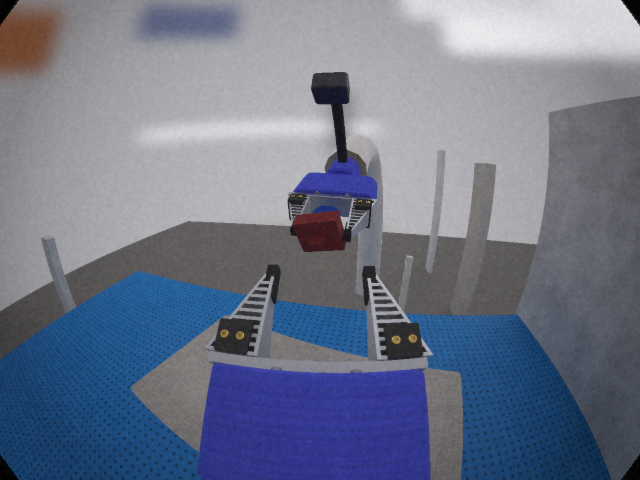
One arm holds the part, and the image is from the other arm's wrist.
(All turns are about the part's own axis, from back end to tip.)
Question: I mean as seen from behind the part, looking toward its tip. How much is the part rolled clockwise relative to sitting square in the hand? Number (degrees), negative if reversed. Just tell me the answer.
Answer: 13.6

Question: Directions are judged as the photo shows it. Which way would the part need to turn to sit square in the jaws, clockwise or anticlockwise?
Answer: clockwise
